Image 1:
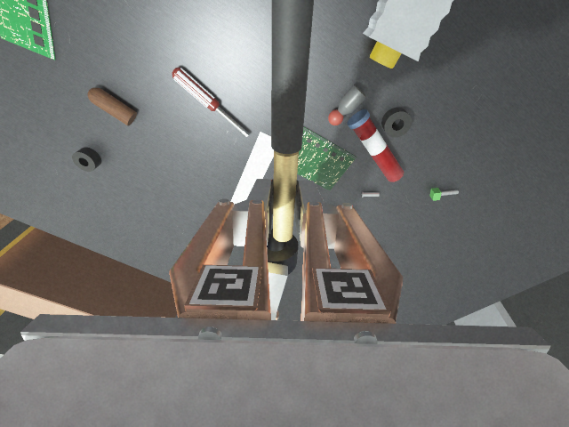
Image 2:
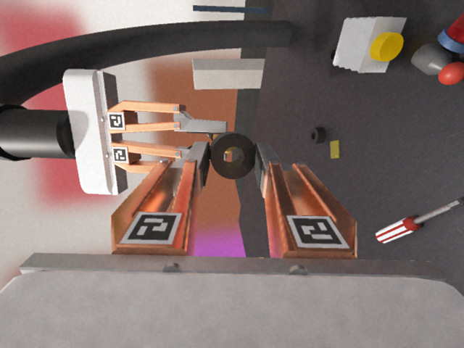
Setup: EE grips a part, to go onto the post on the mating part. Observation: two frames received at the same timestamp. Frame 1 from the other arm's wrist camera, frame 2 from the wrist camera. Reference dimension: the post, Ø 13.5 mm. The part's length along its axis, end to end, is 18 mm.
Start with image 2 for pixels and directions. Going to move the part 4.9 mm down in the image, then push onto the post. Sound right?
No. That move goes the wrong way. Shift the part 4.9 mm up in the image. Then guide it straight on.
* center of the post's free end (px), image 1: (282, 236)
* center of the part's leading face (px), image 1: (275, 243)
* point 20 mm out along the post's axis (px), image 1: (281, 256)
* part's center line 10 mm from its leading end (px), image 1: (275, 253)
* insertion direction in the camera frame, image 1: [0.03, -0.77, -0.64]
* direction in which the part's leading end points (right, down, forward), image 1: [0.03, -0.77, -0.64]
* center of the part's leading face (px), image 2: (229, 152)
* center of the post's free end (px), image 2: (228, 145)
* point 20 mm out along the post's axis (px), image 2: (232, 149)
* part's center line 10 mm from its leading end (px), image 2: (232, 155)
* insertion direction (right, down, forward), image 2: [-0.16, -0.28, 0.95]
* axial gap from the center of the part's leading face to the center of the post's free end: 7.4 mm
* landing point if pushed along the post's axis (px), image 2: (228, 151)
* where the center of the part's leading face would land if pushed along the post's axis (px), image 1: (275, 236)
